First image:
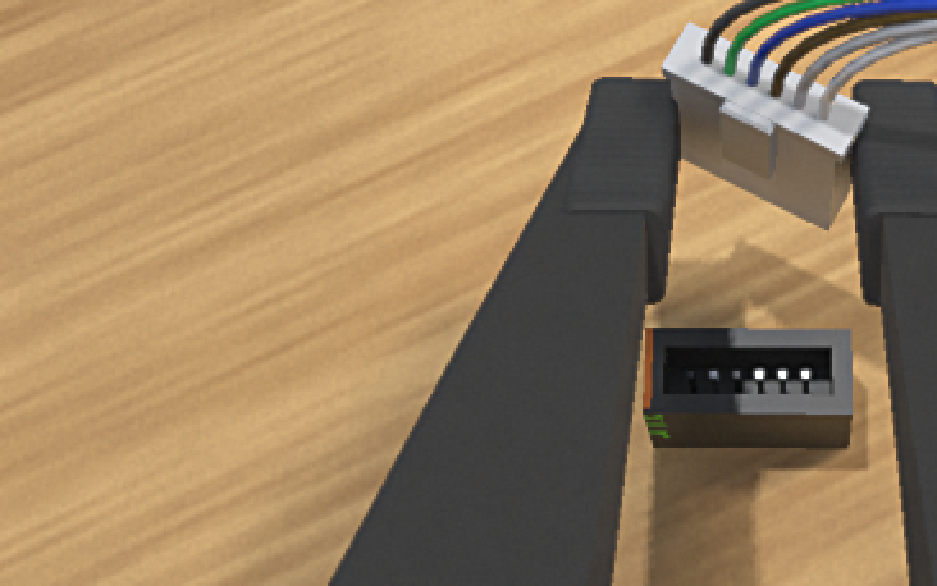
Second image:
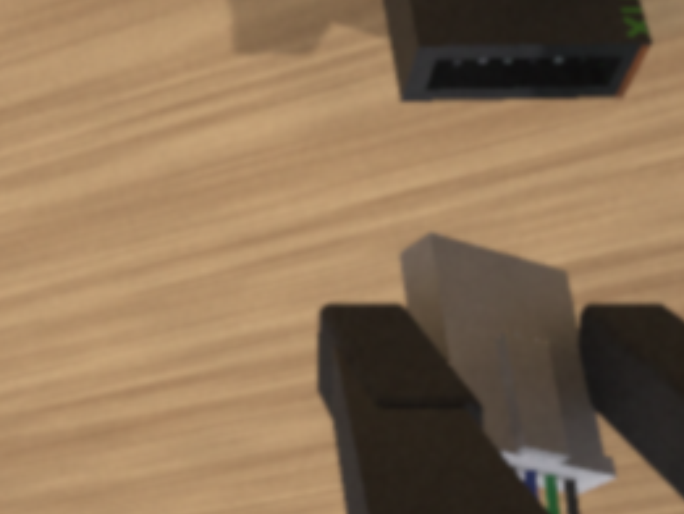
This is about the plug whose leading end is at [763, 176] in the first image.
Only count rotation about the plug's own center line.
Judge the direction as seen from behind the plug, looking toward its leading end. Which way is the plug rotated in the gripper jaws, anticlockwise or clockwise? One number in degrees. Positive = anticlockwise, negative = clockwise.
-27
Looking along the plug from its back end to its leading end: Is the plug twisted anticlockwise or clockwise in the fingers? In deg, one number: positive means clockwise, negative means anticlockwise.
27
